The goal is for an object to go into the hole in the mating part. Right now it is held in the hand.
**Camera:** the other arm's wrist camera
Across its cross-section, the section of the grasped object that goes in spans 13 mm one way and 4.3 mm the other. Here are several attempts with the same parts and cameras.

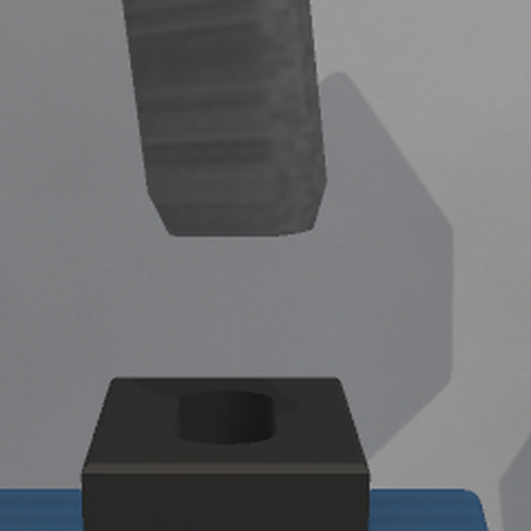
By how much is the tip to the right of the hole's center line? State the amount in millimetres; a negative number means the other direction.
0.8
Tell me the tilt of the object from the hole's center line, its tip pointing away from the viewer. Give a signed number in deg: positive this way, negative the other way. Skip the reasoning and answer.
0.1
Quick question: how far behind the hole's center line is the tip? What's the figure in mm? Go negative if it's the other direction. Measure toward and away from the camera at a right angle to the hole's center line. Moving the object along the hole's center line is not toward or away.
-3.2
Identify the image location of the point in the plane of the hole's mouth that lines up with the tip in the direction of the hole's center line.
x=238, y=427
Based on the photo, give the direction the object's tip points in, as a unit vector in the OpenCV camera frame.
[0.12, 0.93, 0.35]

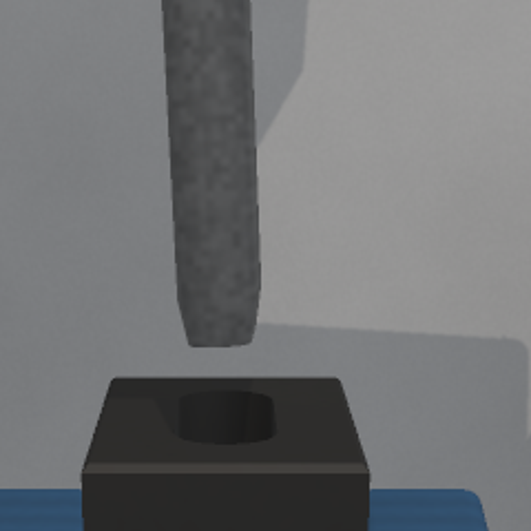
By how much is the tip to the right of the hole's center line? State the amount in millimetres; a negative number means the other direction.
-0.1
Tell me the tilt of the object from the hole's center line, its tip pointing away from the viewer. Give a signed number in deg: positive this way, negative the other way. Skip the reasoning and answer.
-4.0
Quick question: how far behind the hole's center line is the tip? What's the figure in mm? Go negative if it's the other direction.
-5.6
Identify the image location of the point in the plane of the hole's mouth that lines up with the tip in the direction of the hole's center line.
x=223, y=437
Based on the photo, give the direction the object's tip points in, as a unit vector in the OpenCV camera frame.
[0.05, 0.96, 0.28]

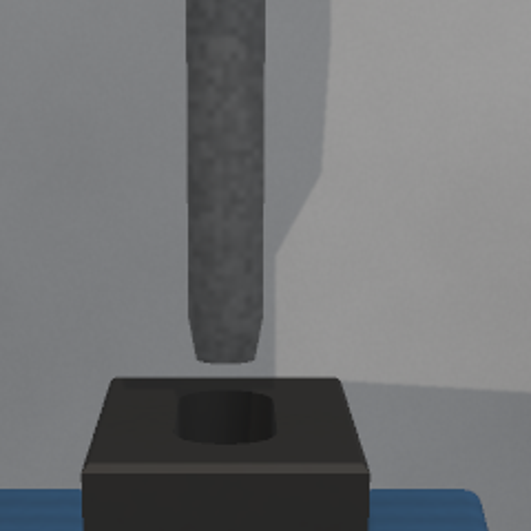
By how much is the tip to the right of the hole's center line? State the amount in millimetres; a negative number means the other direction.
0.0
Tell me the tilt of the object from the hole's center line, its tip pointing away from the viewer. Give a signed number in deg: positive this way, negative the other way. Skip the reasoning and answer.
0.0
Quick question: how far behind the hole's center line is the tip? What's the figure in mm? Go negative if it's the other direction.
0.0
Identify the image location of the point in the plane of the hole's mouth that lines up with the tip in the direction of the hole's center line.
x=225, y=415
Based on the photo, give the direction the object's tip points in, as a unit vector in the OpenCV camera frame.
[0.00, 0.94, 0.35]
